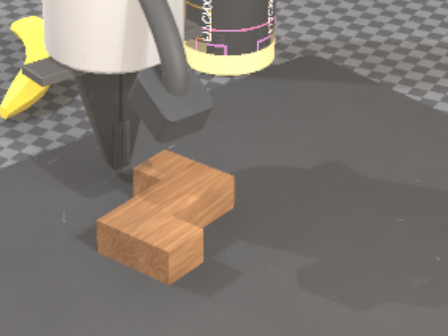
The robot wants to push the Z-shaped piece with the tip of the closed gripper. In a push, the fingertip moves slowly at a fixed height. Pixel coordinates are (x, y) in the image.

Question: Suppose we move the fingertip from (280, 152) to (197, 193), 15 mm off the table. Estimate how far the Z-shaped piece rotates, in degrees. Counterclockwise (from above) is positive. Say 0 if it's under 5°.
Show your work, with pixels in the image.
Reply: In the image, it goes mostly left.
The center of mass is at (167, 213). Projected to the push's height, it's at (167, 206).
The push's line passes through the center of mass.
Pushing left, through the center of mass, slides it with almost no turn.
Answer: 0
